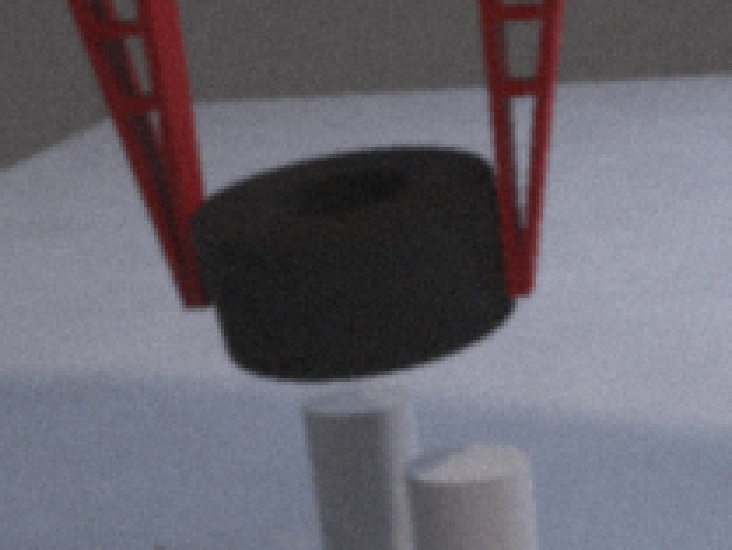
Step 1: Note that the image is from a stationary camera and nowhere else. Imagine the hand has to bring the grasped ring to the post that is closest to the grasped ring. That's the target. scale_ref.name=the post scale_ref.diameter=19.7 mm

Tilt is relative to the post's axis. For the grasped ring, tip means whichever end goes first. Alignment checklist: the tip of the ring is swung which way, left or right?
right
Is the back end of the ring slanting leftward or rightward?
It slants leftward.
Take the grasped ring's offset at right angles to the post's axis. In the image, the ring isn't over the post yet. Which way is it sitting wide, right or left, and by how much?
Left, 12 mm
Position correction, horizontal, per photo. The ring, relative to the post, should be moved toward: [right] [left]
Right
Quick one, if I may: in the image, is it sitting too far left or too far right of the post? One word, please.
left
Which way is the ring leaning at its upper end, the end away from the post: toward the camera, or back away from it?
Toward the camera
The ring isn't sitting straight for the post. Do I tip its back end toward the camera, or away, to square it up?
Away
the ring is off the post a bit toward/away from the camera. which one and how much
away, 3 mm
